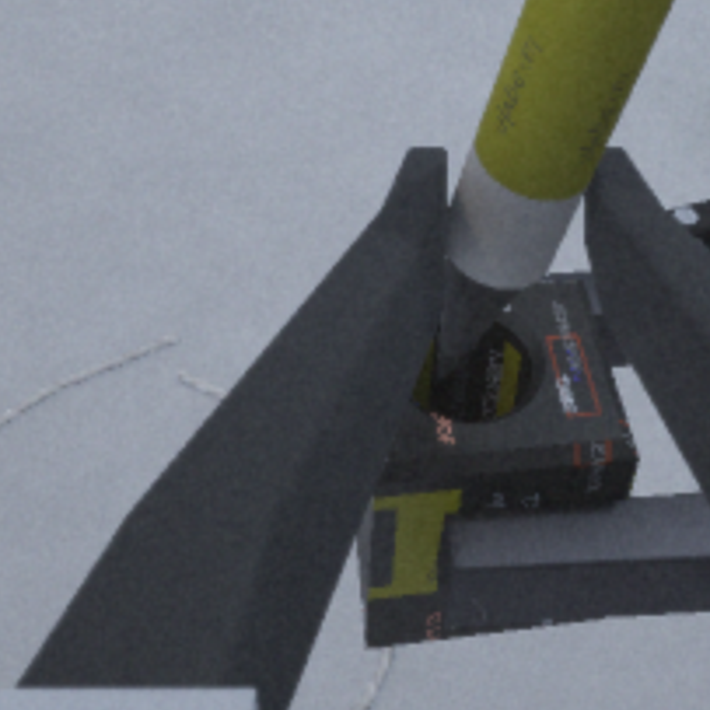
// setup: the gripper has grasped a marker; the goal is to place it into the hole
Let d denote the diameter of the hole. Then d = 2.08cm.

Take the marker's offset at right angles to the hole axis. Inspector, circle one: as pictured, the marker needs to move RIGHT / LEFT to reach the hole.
Right
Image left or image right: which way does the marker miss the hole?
Image left
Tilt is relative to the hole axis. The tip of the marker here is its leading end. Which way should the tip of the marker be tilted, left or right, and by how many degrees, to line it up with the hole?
Right, 11 degrees
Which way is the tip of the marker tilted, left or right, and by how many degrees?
Left, 11 degrees
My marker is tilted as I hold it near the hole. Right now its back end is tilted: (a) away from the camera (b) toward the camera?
b
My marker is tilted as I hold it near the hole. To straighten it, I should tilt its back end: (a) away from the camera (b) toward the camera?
a
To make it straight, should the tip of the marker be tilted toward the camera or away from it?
The tip should be tilted 3° toward the camera.
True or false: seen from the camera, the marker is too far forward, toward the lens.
True
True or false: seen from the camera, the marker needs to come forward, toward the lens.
False
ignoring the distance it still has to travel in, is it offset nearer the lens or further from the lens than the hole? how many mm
nearer the lens, 4.2 mm
